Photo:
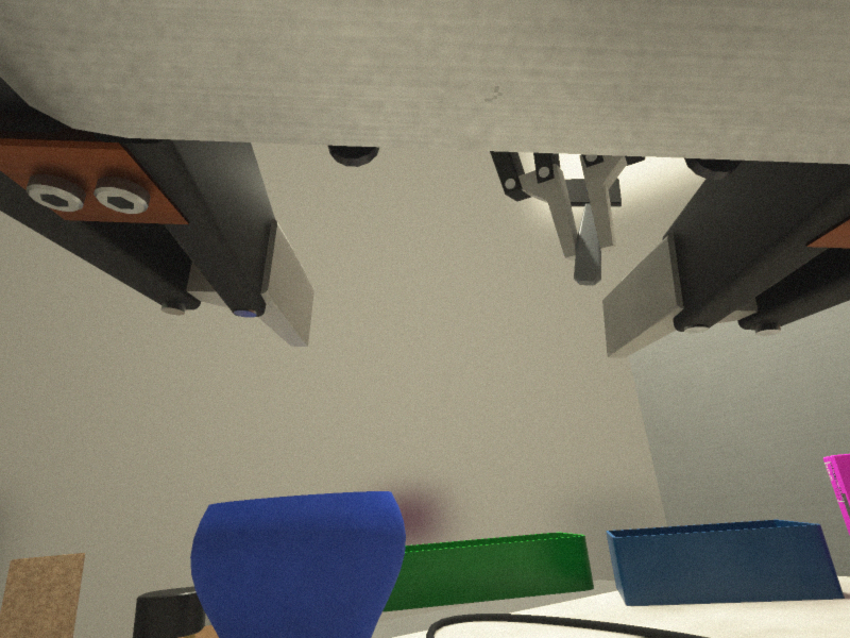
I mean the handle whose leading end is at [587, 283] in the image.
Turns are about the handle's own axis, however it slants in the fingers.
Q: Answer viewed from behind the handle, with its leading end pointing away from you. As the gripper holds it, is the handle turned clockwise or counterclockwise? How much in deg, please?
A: Counterclockwise, 18.1°
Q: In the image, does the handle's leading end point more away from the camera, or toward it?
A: Toward
